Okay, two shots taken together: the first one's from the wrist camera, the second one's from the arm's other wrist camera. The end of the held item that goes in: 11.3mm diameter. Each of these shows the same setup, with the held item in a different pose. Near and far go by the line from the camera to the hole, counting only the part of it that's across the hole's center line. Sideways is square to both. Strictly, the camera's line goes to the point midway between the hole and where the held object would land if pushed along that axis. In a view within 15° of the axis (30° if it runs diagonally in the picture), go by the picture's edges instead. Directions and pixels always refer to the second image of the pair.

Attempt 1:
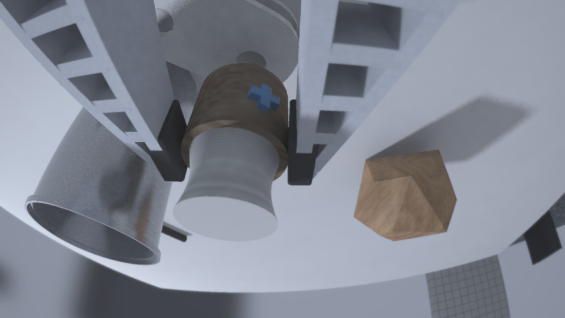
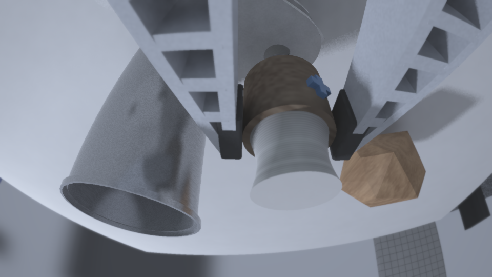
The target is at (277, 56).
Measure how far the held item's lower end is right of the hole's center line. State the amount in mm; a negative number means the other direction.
0
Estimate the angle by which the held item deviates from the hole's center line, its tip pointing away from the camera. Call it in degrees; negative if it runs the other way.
0
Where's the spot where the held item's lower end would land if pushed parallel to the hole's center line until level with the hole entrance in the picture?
(277, 56)
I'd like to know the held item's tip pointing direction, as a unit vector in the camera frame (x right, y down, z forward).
[0.00, -0.79, 0.61]

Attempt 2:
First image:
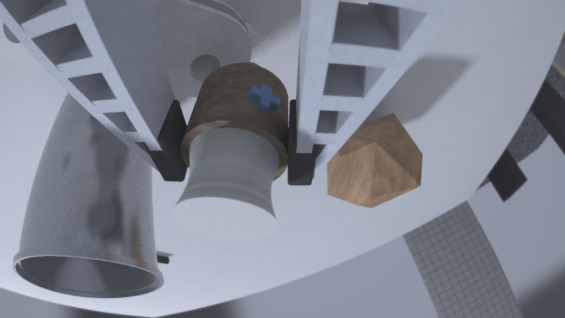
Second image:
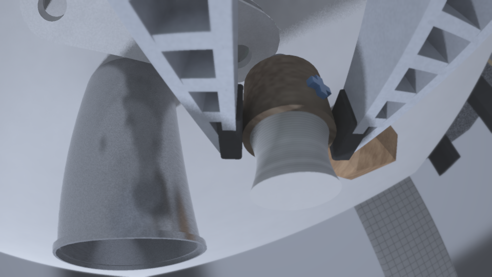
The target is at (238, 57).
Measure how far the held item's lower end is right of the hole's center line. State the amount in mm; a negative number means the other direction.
13
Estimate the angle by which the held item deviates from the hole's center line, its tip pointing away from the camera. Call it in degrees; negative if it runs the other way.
8
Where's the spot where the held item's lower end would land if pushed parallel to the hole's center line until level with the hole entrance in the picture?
(271, 53)
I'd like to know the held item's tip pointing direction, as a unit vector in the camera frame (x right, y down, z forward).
[0.01, -0.80, 0.61]

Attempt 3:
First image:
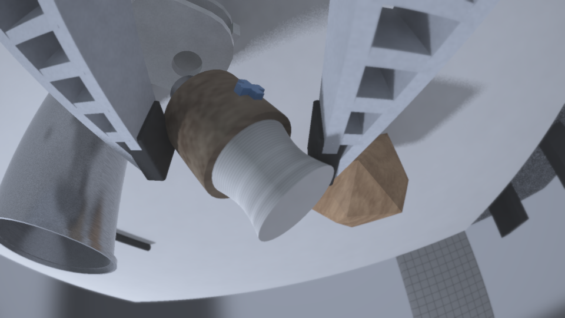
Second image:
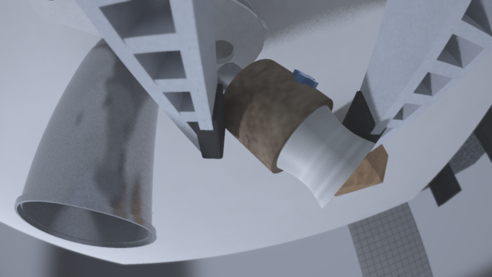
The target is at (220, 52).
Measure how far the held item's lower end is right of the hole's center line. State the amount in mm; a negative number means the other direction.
1
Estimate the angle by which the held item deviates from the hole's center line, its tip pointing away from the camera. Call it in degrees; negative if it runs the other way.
-4
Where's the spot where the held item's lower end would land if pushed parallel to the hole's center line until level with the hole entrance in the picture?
(222, 54)
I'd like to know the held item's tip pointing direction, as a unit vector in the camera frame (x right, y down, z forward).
[-0.67, -0.62, 0.42]

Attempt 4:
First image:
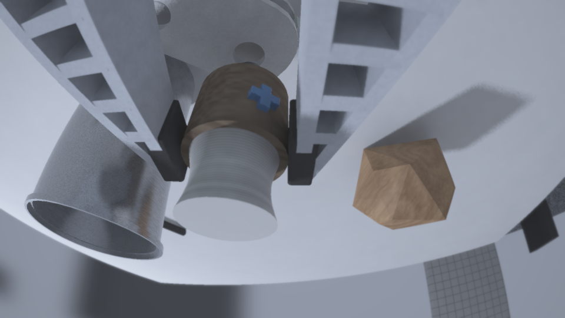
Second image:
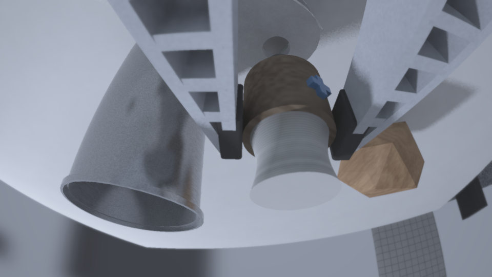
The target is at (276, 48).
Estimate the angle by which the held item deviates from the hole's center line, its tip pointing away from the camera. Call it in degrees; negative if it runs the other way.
2
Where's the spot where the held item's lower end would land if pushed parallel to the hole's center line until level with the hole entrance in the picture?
(277, 53)
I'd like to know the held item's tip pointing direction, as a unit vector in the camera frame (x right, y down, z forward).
[0.01, -0.80, 0.61]
